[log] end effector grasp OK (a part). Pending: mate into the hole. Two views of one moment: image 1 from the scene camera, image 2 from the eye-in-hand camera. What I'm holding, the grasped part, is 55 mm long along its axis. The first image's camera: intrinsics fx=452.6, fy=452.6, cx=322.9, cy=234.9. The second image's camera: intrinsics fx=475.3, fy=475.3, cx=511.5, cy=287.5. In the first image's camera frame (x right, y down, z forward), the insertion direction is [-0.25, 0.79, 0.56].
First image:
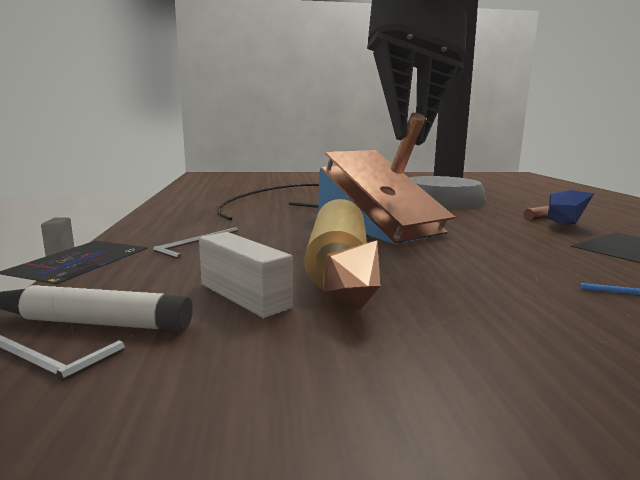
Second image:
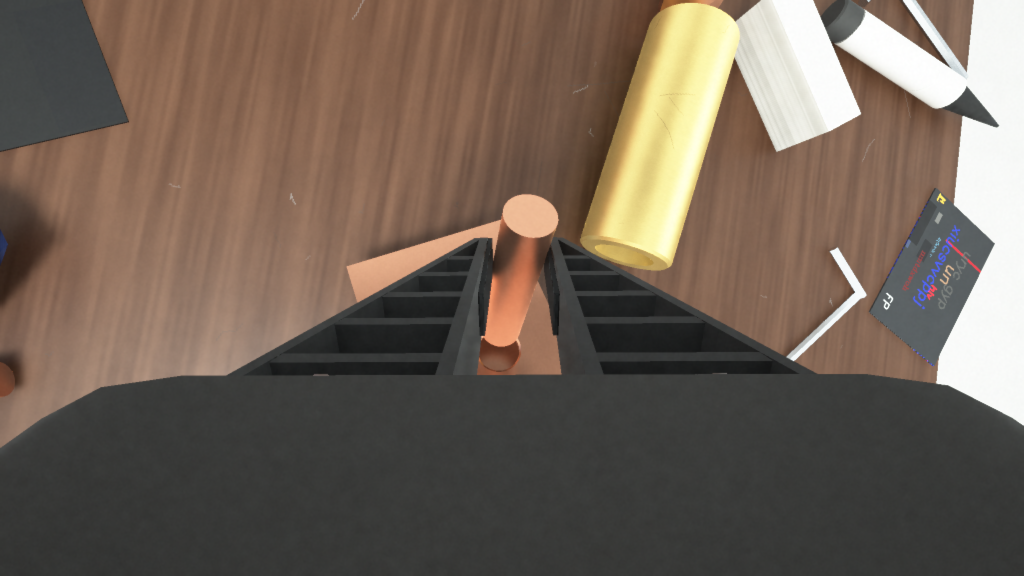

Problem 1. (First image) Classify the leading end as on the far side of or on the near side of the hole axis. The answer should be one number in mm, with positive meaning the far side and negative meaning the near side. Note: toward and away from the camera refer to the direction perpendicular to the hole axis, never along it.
+0.3
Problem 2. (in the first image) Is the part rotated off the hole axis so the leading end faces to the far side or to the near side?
Far side
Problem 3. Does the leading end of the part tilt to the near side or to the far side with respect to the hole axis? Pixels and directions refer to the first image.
Far side
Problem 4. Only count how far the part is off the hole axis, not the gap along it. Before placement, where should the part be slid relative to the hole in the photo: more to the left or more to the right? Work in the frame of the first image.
It should be slid more to the left.
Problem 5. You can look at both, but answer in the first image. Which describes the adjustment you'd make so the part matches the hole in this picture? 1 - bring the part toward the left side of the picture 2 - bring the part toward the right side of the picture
1
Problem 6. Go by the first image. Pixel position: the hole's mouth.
[388, 190]
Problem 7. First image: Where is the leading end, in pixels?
[397, 169]
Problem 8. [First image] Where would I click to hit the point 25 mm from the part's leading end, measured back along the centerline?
[406, 146]
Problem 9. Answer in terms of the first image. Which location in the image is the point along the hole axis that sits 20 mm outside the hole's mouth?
[395, 172]
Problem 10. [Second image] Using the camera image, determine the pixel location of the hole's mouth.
[498, 349]
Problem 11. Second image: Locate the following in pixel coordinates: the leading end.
[500, 328]
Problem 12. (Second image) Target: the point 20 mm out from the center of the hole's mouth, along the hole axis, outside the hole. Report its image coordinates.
[502, 331]
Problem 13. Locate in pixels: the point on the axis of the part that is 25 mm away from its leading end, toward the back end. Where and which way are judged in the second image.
[511, 286]
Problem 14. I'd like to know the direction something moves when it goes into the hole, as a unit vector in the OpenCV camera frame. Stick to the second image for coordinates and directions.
[-0.08, 0.41, 0.91]
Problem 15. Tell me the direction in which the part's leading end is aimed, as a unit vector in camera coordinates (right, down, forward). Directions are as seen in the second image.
[-0.14, 0.53, 0.84]
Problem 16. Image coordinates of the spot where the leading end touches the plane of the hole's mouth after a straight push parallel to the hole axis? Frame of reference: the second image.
[496, 349]
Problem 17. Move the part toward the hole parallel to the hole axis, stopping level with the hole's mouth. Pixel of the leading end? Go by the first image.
[389, 190]
